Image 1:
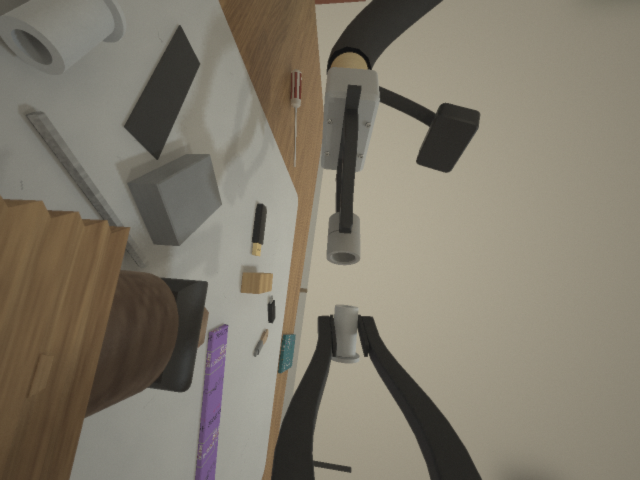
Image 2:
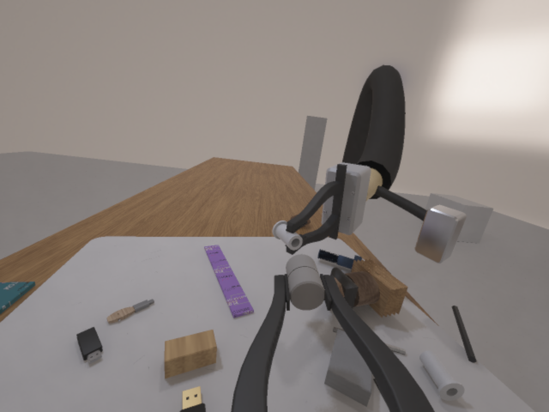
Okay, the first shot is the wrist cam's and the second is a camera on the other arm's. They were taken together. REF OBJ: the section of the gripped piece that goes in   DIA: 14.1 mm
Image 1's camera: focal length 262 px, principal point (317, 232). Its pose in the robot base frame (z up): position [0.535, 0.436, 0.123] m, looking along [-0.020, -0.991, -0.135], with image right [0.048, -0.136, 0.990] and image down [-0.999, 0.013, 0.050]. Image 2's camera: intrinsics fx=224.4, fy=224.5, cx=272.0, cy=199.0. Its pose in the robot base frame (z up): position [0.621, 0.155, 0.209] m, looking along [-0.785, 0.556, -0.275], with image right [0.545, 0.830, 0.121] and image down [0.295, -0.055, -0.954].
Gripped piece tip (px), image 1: (346, 306)
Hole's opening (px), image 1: (343, 258)
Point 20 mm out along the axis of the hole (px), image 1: (342, 287)
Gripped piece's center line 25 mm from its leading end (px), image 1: (343, 350)
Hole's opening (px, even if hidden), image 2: (300, 267)
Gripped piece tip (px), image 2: (295, 242)
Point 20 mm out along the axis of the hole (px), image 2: (297, 252)
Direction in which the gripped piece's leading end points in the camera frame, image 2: [0.40, 0.28, -0.87]
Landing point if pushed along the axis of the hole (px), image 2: (300, 263)
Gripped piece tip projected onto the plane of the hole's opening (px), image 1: (347, 258)
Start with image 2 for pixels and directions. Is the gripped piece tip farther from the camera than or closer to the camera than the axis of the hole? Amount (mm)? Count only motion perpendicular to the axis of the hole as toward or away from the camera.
Closer, 3.0 mm
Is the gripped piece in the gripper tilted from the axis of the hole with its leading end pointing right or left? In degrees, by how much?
Right, 22°
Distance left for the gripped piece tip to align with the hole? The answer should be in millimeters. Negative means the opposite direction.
+0.7
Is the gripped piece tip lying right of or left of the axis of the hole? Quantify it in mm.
Right, 0.7 mm
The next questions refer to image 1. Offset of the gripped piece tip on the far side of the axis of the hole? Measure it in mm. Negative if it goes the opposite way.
+0.4
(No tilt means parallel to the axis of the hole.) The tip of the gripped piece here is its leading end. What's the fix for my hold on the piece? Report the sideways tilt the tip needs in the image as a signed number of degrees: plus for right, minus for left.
-3°
